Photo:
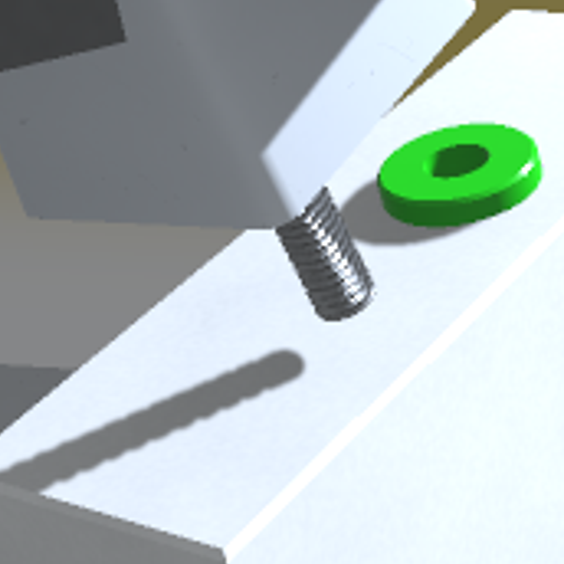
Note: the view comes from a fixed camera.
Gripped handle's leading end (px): (347, 301)
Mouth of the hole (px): (456, 160)
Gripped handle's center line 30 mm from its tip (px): (208, 24)
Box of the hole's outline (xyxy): [422, 144, 489, 177]
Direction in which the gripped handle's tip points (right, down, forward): [0.40, 0.86, 0.31]
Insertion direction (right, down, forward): [0.22, 0.93, 0.28]
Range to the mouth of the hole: 23.1 cm
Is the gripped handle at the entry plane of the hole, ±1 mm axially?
Yes
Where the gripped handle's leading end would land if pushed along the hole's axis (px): (348, 307)
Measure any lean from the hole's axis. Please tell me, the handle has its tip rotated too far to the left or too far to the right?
Too far to the right.
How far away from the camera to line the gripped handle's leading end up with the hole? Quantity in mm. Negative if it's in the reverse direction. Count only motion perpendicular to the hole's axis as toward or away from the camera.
+23.1
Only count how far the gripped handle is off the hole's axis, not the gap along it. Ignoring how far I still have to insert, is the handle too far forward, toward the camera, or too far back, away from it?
It's too far forward.
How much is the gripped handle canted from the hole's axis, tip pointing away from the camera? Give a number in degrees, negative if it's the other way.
+2.3
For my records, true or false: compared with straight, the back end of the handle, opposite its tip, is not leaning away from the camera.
True
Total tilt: 11.3 degrees
